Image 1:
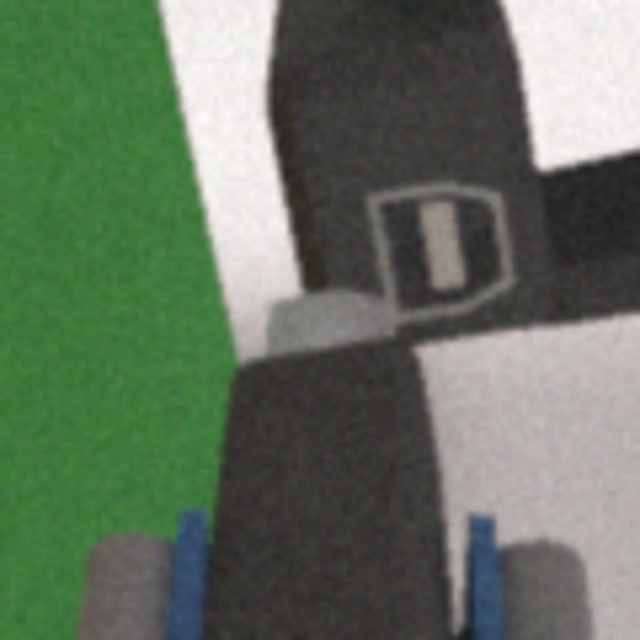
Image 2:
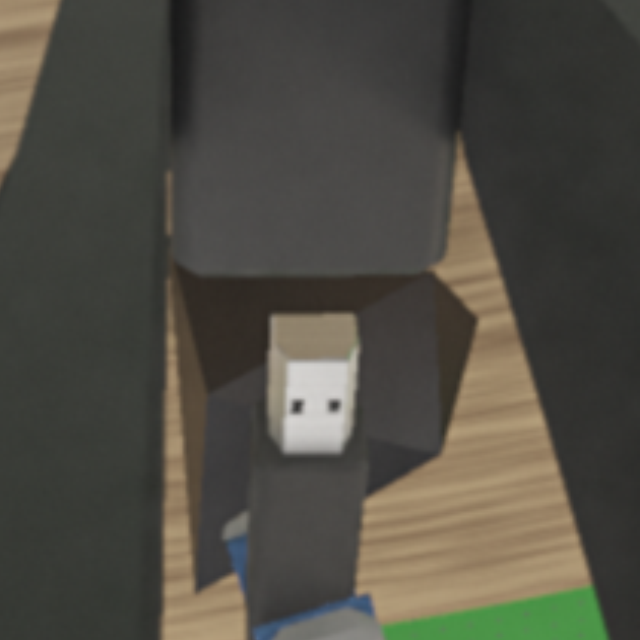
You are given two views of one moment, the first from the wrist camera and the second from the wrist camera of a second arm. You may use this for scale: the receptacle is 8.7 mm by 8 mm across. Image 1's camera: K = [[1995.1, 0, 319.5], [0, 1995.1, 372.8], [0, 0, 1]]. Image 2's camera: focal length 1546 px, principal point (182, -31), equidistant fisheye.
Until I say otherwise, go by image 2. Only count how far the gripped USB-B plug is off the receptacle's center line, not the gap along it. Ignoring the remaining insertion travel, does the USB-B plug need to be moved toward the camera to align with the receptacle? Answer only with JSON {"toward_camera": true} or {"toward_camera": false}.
{"toward_camera": true}
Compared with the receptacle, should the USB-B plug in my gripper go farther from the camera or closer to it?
It should go closer to the camera.
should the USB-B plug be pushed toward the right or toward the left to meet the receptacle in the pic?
toward the right
